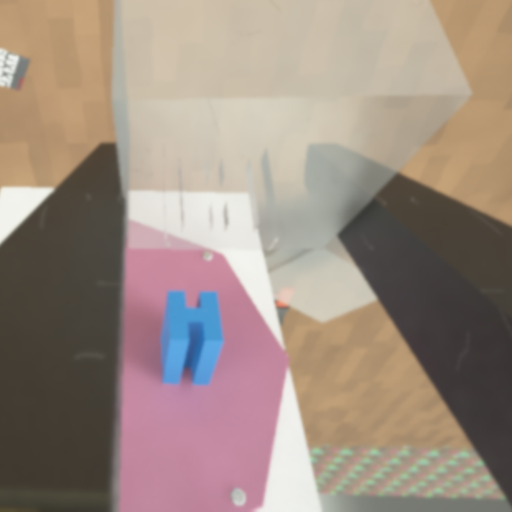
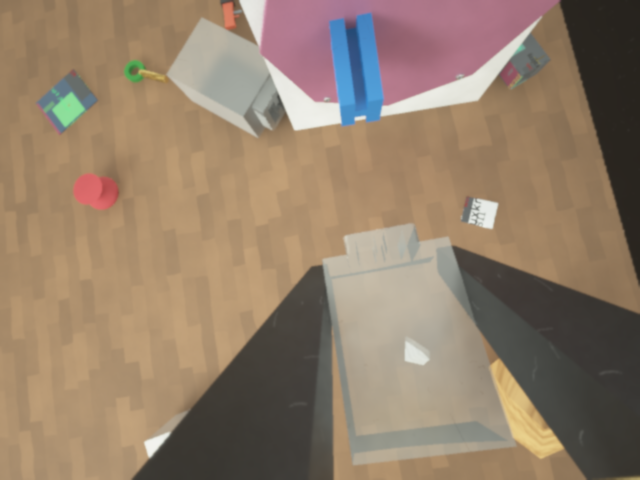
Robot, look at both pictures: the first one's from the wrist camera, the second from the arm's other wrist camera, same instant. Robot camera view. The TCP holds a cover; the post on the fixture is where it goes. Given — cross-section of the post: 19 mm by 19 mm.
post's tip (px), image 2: (361, 113)
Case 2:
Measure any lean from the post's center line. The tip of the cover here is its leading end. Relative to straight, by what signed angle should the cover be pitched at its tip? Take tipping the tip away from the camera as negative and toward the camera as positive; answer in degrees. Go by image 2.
+16°
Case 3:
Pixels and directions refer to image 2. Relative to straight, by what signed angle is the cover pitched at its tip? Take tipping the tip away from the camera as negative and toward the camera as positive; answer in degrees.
-16°
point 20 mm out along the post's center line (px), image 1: (201, 286)
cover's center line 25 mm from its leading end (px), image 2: (389, 294)
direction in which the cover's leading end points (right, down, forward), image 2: [-0.14, -0.92, 0.37]
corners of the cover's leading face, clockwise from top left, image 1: (162, 155), (259, 154), (274, 250), (165, 249)
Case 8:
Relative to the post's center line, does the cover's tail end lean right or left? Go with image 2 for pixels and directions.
right
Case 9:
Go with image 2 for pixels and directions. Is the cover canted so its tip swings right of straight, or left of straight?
Left
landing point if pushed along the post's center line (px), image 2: (361, 119)
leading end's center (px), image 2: (377, 241)
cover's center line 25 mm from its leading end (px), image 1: (225, 161)
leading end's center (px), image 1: (214, 199)
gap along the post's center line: 59.9 mm
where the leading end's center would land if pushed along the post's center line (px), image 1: (192, 300)
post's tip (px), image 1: (194, 314)
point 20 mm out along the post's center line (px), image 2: (366, 154)
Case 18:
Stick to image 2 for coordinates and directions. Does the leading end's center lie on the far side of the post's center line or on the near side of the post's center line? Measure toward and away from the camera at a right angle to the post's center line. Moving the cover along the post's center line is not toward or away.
far side
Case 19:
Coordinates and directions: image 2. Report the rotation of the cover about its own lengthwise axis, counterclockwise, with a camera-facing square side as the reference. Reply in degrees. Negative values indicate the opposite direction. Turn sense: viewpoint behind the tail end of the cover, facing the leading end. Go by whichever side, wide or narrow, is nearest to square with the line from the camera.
-6
